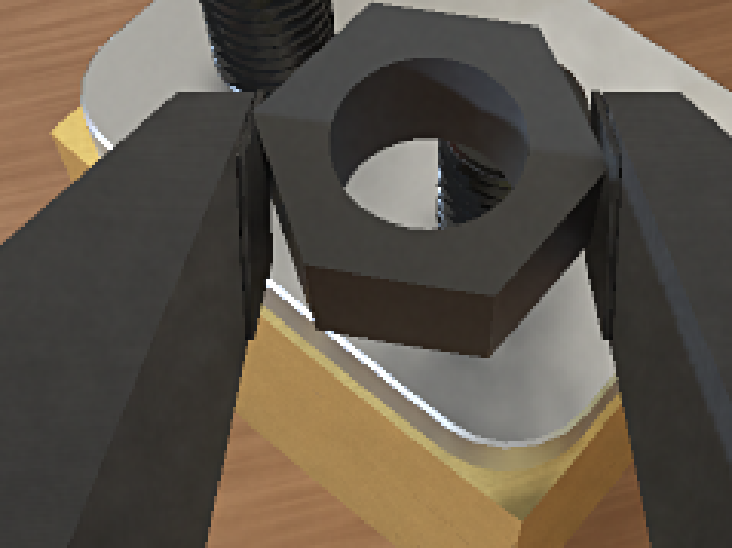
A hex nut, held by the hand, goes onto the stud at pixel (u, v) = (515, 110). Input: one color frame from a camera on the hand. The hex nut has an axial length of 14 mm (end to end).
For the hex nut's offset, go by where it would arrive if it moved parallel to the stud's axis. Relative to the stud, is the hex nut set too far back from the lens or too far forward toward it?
Too far forward toward the lens, 17.0 mm.

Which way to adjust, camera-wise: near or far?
Far.

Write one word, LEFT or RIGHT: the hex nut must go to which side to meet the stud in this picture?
RIGHT

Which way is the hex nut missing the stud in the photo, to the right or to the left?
It's missing it to the left.
